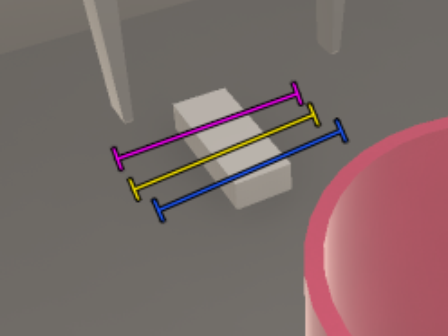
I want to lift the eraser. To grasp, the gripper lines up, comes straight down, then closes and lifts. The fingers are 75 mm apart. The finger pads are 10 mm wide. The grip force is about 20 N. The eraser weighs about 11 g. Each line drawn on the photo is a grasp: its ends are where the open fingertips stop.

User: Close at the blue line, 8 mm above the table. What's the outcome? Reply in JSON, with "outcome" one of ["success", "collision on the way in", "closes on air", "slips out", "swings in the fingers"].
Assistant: {"outcome": "success"}
